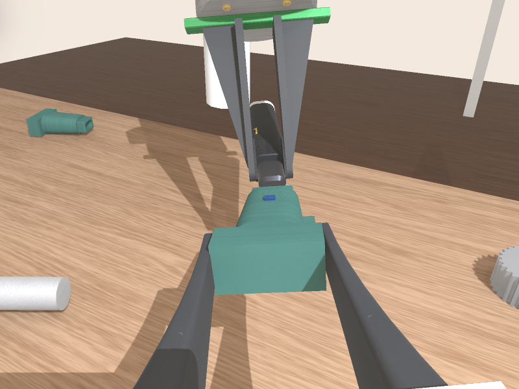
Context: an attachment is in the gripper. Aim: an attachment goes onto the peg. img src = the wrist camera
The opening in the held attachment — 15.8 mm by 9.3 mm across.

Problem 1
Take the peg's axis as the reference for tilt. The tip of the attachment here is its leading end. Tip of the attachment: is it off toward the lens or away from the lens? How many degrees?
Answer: Away from the lens, 8°
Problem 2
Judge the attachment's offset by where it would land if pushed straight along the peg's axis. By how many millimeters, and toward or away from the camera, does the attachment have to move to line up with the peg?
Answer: 1.9 mm away from the camera.
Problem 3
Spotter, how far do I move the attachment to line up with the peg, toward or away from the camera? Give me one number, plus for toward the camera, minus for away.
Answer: -1.9 mm
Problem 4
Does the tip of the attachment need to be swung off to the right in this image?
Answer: No.
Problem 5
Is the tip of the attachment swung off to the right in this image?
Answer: Yes.
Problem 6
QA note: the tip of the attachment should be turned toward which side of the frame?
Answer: Left
